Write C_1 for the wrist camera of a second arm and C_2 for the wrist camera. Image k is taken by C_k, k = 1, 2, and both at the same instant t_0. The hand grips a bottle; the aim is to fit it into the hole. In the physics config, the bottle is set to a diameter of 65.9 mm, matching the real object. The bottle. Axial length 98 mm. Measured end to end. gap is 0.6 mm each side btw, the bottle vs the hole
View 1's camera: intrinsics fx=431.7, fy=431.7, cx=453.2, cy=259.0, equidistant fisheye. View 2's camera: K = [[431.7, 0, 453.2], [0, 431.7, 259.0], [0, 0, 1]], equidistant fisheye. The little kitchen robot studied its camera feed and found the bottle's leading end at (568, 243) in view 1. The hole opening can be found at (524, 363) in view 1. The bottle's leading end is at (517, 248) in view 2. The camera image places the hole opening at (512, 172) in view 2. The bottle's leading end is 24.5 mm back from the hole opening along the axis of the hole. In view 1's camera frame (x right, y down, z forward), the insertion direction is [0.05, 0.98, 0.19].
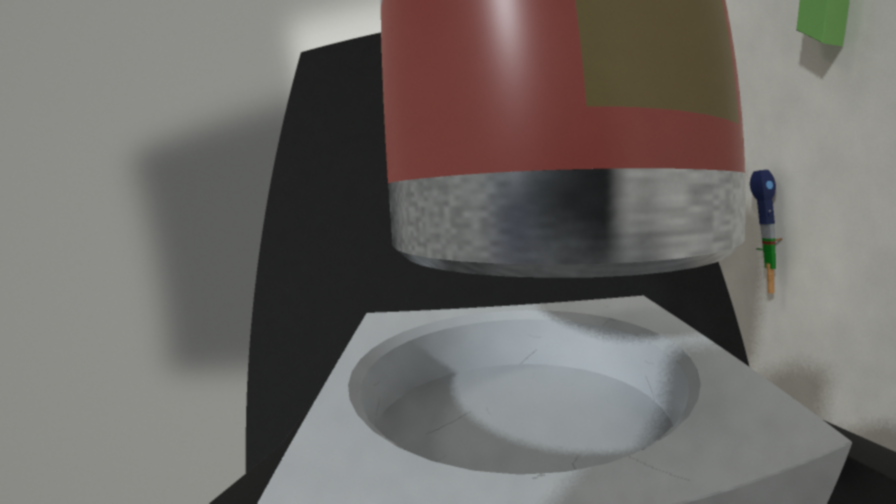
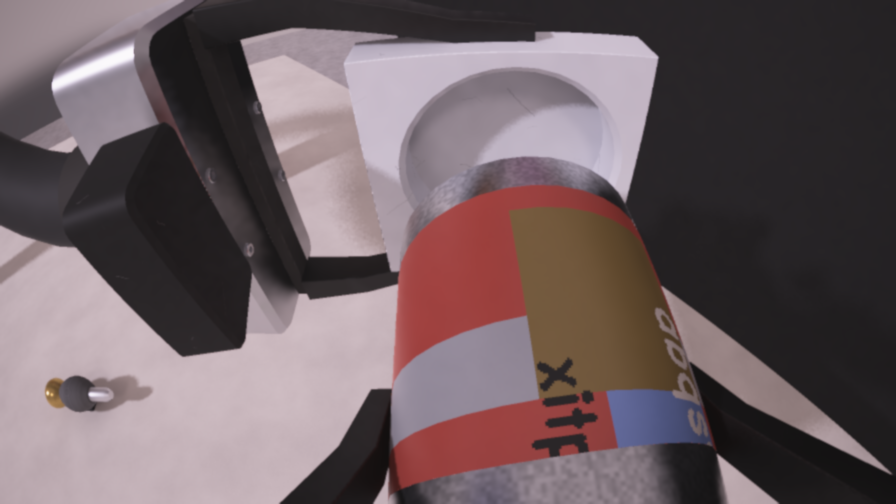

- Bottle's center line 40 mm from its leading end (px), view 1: (556, 37)
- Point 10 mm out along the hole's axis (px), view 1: (524, 317)
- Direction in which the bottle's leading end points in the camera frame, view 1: [0.06, 0.98, 0.16]
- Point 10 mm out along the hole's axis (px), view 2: (516, 192)
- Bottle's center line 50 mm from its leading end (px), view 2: (544, 414)
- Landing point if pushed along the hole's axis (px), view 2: (509, 194)
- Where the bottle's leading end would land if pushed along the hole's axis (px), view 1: (566, 361)
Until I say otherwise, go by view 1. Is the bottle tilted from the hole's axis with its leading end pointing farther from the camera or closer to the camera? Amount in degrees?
Closer, 1°
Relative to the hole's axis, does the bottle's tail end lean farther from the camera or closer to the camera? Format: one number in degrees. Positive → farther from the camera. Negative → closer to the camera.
1
